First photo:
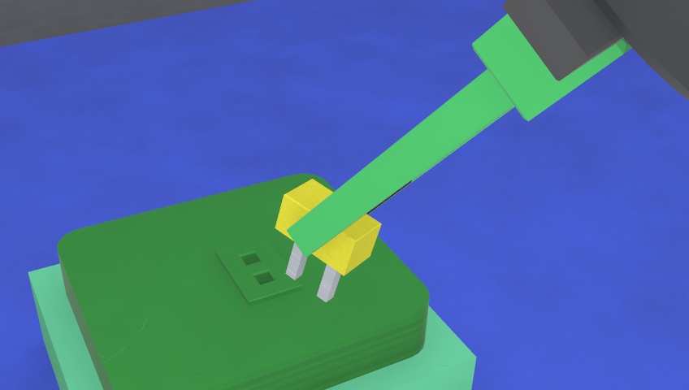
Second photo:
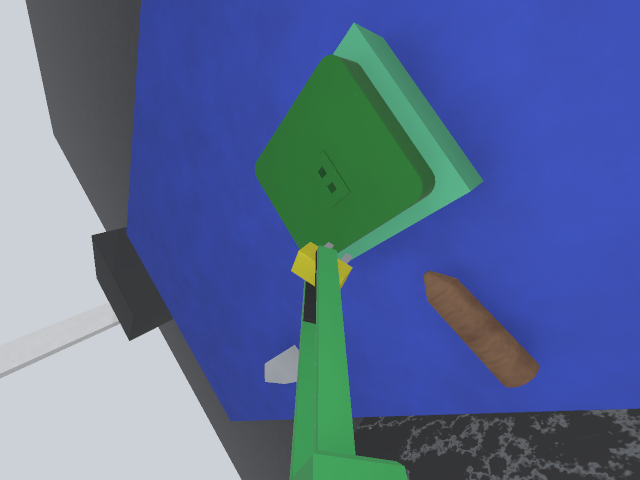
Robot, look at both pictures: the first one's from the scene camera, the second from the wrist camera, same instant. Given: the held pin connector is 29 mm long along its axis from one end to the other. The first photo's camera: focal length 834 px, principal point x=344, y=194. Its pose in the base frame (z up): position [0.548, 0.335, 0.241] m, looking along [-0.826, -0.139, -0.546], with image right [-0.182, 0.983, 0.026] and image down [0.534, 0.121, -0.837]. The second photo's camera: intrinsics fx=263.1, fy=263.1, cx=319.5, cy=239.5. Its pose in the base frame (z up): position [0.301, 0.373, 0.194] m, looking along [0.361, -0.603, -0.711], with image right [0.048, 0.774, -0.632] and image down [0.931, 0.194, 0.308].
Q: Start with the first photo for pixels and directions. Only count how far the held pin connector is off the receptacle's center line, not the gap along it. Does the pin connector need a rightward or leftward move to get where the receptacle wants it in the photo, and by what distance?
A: Leftward, 16.4 mm

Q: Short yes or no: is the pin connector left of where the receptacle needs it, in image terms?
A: No

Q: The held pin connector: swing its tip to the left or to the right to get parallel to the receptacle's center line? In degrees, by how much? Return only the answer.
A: right, 13°

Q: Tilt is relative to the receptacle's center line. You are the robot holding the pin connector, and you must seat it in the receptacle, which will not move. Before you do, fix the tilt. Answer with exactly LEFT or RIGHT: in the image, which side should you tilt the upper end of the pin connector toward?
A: LEFT

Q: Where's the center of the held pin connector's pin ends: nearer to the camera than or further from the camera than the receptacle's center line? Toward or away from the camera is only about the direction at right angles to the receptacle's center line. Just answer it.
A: nearer

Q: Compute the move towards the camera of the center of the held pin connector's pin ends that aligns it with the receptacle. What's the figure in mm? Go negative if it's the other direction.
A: -40.2

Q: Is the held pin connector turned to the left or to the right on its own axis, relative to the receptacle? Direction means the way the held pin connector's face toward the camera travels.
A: right

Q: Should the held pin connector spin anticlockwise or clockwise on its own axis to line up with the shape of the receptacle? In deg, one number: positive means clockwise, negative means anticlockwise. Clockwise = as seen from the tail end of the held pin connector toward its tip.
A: 26

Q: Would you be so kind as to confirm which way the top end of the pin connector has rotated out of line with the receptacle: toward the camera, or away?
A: Toward
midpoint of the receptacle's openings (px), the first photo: x=257, y=266
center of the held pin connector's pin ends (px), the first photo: x=309, y=285
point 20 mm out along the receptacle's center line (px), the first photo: x=255, y=220
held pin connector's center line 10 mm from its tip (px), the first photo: x=317, y=260
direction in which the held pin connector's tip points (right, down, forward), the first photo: [-0.25, 0.79, 0.57]
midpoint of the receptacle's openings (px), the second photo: x=326, y=180
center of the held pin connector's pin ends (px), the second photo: x=339, y=251
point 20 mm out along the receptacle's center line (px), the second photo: x=305, y=185
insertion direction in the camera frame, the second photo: [0.63, -0.31, 0.71]
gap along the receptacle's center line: 24.1 mm
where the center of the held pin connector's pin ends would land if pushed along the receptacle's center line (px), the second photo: x=361, y=238
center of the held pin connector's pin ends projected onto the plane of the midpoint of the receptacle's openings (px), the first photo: x=309, y=345

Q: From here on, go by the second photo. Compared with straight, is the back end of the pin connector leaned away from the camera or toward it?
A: Toward the camera

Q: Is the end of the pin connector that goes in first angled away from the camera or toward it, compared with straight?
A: away
